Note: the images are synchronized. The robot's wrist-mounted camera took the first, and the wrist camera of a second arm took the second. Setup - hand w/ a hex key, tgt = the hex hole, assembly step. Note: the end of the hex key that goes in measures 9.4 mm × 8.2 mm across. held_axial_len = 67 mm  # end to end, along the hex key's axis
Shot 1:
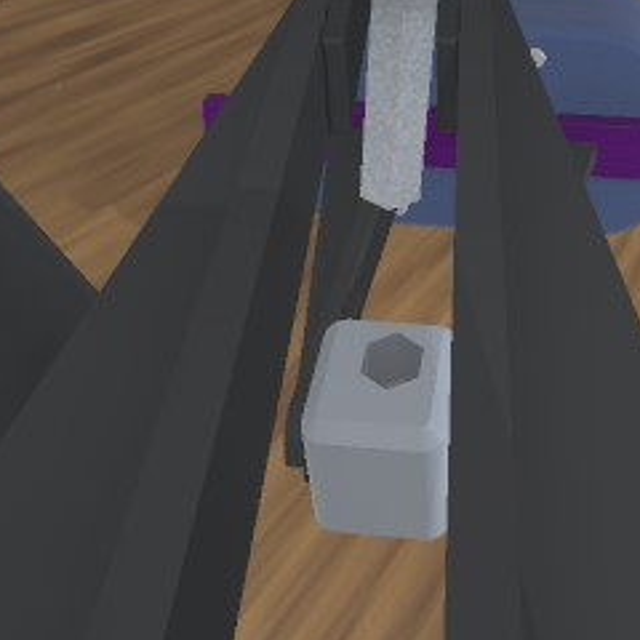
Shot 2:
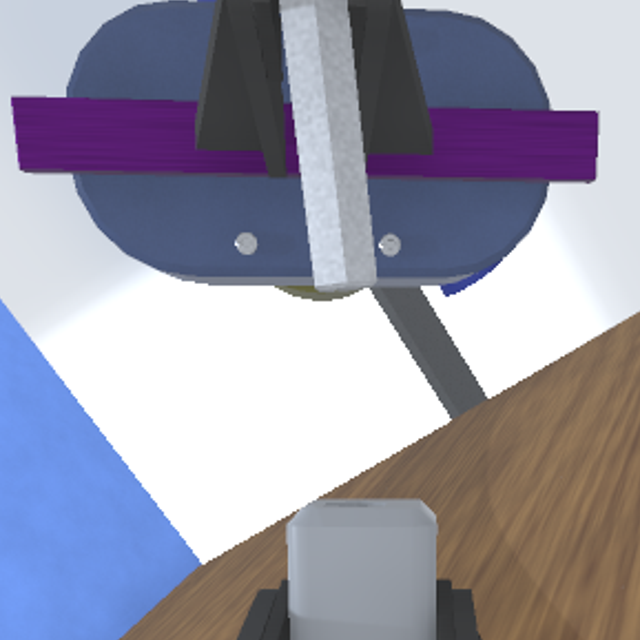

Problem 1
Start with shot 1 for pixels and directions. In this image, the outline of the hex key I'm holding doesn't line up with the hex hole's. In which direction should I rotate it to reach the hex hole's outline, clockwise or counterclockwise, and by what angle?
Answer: Clockwise, 6°.
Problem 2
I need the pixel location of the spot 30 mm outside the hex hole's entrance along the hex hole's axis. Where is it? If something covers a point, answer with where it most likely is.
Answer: (380,216)
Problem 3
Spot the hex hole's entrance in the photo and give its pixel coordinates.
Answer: (392,360)
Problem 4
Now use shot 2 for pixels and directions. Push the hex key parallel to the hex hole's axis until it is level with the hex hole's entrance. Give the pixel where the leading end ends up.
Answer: (349,507)
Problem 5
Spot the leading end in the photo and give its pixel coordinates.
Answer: (346,289)
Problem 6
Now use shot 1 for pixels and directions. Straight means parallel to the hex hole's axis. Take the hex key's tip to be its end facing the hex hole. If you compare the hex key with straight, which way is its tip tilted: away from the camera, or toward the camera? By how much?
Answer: Toward the camera, 4 degrees
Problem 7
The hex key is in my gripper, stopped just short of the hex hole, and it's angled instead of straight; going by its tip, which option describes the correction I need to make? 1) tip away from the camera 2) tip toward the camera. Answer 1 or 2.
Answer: 1
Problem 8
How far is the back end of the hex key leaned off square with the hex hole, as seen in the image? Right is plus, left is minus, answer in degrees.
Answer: 7°
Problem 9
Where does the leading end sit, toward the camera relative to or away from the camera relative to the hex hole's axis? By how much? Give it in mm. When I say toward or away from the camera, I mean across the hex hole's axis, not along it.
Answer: Away, 5.7 mm
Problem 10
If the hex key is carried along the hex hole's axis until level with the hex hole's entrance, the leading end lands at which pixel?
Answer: (401,327)
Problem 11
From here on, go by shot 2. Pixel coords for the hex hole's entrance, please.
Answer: (355,504)
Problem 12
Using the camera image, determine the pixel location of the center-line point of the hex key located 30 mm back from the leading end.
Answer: (316,32)
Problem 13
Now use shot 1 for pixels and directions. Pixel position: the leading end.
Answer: (390,190)
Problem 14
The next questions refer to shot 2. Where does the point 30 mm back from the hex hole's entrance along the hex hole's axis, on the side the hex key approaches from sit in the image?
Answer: (352,288)
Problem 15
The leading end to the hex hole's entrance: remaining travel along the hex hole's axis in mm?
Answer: 29.0 mm
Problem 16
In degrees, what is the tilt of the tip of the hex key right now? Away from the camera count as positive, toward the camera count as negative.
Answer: +5°
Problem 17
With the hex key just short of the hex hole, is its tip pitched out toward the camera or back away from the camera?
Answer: Back away from the camera
